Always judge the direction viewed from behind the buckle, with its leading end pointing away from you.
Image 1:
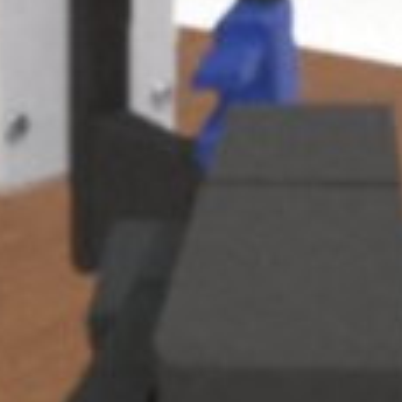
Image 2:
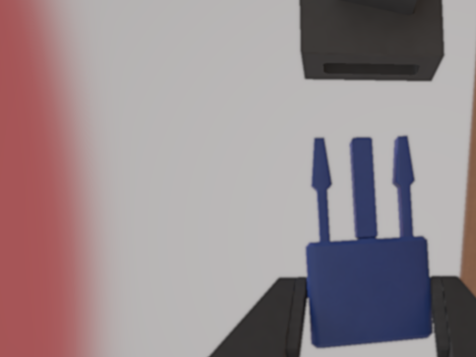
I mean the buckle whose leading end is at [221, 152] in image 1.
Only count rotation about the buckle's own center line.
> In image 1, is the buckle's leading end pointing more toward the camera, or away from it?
toward
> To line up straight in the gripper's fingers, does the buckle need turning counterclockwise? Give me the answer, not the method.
yes
